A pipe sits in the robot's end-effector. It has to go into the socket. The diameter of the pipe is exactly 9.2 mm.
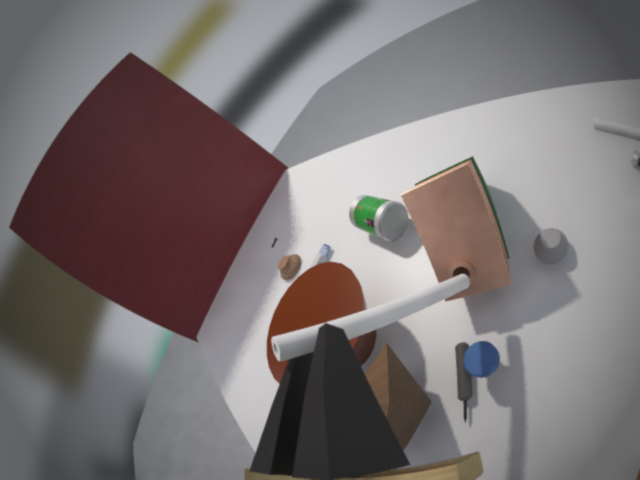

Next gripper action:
Swing the pipe's rear end 27° right and 6° to the far side, pivoting on its tip. Shift the pipe 2.2 mm left and 1.7 mm to the near side. Then push it straight in.
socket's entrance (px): (461, 274)
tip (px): (463, 281)
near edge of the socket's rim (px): (463, 266)
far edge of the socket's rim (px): (459, 282)
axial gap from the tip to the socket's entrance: 4.4 mm
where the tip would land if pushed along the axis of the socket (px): (464, 278)
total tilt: 28°
